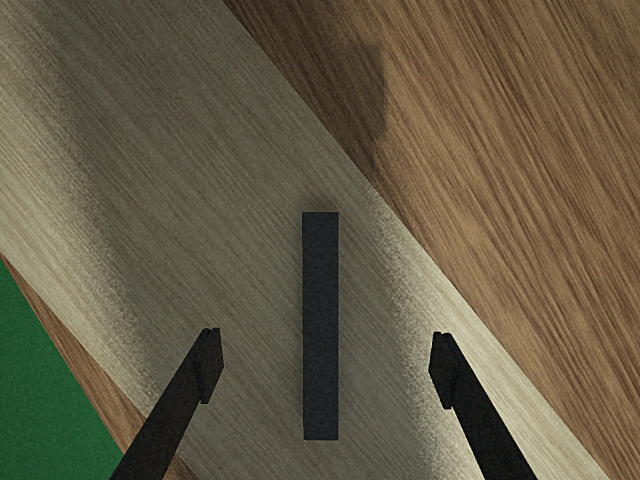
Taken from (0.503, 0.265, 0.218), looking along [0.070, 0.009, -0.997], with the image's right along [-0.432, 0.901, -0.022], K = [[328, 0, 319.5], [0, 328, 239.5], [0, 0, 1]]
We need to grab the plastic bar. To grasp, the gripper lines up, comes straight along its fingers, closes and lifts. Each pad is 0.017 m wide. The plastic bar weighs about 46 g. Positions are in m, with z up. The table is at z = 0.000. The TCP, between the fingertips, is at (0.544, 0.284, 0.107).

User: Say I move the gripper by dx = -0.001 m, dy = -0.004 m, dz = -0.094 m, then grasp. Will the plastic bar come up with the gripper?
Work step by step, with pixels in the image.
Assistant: Open fingertips: (264, 284) and (378, 286)
Their height above the table: 0.013 m
Way in: clear.
The fingers overlap it by 0.004 m from their tips.
Width at the pads: 0.022 m
Once gripped, the pads press on it head-on.
Weight: about 46 g
Center of mass: (320, 324)
The pads can hold that.
Answer: Yes
